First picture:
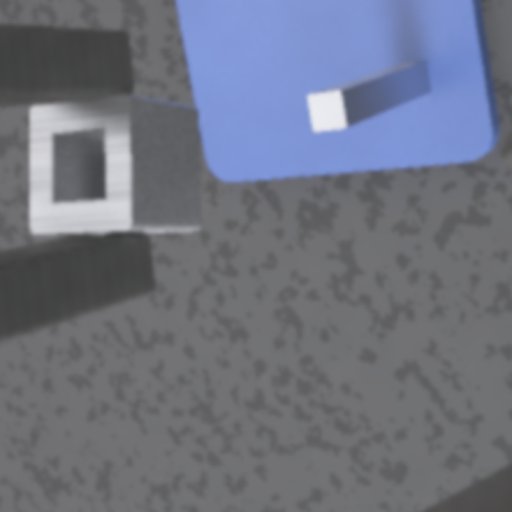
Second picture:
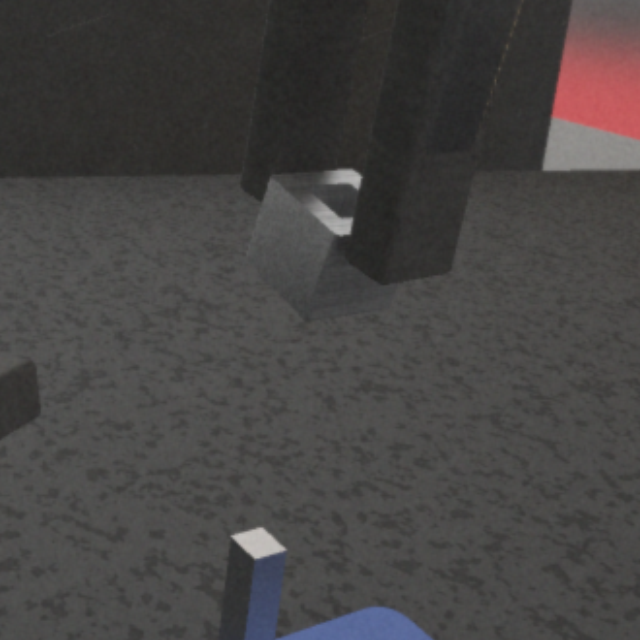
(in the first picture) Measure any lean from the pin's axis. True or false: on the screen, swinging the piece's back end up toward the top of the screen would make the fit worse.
True
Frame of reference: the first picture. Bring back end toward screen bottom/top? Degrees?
Toward screen bottom, 14.9°
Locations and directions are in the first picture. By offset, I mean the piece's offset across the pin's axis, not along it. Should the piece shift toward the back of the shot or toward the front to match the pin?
Toward the front
